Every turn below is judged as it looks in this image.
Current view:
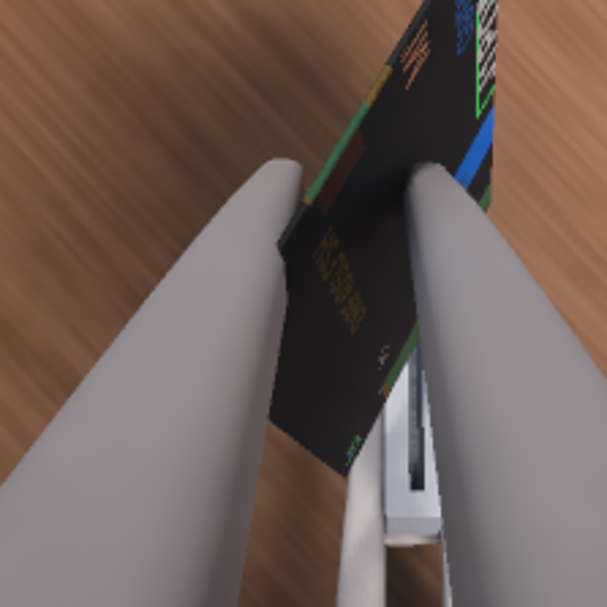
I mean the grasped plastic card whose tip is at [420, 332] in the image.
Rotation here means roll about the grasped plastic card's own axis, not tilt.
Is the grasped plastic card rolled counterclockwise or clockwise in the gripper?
Clockwise
